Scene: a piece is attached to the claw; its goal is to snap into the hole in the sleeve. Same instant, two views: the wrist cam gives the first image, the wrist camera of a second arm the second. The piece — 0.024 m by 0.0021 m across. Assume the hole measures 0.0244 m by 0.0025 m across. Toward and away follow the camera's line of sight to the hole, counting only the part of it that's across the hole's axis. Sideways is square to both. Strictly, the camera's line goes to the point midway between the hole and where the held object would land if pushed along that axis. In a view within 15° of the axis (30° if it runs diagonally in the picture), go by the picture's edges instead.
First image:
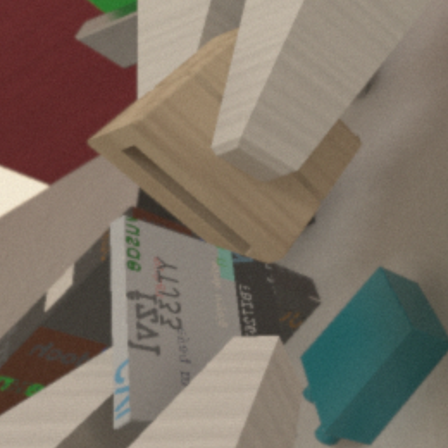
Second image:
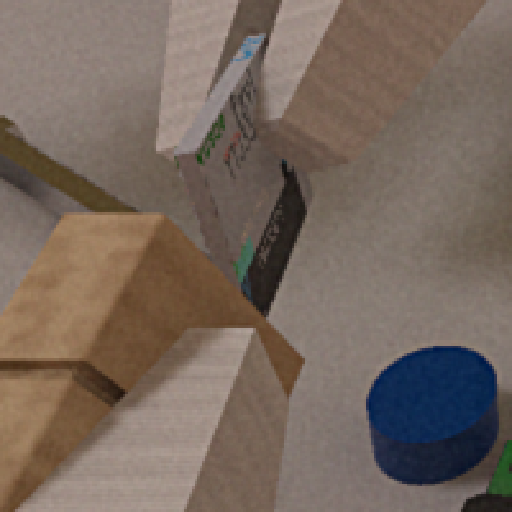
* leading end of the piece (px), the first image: (197, 244)
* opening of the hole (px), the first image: (192, 203)
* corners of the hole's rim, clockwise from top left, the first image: (120, 150), (134, 145), (256, 250), (244, 255)
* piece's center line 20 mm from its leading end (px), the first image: (208, 356)
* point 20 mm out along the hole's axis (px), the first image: (106, 298)
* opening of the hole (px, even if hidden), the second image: (196, 295)
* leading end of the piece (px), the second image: (217, 249)
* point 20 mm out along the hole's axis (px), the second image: (278, 133)
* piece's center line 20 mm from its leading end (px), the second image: (261, 161)
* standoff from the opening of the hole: 7 mm
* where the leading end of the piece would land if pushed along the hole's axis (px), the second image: (186, 312)
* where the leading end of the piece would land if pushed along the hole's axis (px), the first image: (224, 213)

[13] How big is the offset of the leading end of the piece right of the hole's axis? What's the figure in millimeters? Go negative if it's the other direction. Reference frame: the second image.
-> 0

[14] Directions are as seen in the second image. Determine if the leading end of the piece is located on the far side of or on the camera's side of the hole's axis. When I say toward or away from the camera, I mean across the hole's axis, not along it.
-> far side

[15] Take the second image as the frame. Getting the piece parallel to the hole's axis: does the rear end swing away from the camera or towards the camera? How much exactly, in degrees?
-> towards, 31°

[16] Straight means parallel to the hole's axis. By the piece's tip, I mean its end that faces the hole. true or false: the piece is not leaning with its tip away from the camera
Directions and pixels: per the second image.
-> true

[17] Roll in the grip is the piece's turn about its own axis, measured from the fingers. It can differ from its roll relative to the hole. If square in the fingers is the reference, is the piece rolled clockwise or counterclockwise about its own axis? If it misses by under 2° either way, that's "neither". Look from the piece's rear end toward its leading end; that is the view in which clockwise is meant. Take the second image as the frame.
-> counterclockwise

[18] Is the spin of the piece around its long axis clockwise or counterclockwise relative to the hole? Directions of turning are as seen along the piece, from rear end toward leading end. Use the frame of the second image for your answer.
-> counterclockwise
